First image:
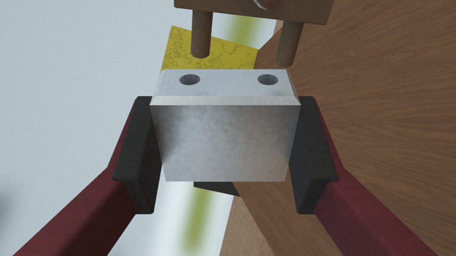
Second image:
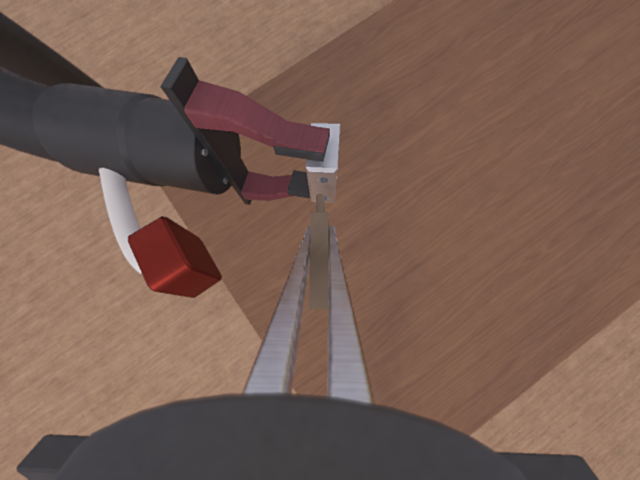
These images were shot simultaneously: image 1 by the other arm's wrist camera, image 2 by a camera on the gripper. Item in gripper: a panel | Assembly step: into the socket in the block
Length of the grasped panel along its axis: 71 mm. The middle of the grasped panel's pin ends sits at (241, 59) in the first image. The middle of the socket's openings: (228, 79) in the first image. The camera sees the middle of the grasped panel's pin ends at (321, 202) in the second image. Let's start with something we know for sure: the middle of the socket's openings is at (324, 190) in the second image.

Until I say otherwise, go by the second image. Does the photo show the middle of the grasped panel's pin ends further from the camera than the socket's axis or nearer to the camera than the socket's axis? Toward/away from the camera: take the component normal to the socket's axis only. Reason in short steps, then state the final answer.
The second image: tip at (321, 202), socket at (324, 190)
The first image: tip at (241, 59), socket at (228, 79)
Let g be the gap along the axis, d the offset away from the second image's camera, and s the offset to the right in the second image
s ≈ -1.4 mm
In the second image it looks 8.5 mm out along the axis: 0.86 g + 0.51 d = 8.5
In the first image it looks 3.7 mm across the axis (right is positive): 1.0 d + 0.05 s = 3.7
Solving: g = 7.6 mm, d = 3.8 mm
=> Further
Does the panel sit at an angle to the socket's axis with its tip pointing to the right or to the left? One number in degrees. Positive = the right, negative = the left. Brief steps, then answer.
Tip at (321, 202)
50 mm back along its center line: (320, 273)
If it were straight, that would be at (315, 272)
The difference has a component of 5.4 px to the right
At about 1.56 px/mm, that's 5.4 / 1.56 = 3.5 mm
Its back end leans asin(3.5 / 50) = 4° that way, so its tip points to the left
=> -4
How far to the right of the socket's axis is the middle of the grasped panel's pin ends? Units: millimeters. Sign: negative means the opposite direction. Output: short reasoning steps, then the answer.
Tip at (321, 202), socket at (324, 190)
Gap along the axis ≈ 7.6 mm
Pushed straight in, it lands at (321, 192)
Its miss has a component of 2.0 px to the left
Scale that way ≈ 1.41 px/mm
Offset = 2.0 / 1.41 = 1.4 mm
=> -1.4
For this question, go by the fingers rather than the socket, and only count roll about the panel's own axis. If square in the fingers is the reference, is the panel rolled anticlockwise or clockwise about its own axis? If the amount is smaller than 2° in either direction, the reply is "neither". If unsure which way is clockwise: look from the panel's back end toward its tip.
neither
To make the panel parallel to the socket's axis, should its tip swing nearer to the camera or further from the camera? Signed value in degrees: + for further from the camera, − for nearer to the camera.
6
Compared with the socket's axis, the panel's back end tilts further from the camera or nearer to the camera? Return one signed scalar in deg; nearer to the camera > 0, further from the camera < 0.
-6
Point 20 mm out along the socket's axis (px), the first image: (229, 14)
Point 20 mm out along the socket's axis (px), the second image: (322, 216)
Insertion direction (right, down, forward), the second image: [0.08, -0.94, 0.34]
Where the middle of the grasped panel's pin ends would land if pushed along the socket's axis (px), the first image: (241, 82)
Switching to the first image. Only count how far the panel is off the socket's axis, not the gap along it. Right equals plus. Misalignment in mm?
3.8 mm
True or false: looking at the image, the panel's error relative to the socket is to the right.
True
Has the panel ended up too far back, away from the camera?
No
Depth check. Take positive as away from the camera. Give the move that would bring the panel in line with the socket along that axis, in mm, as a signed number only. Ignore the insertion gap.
+1.5
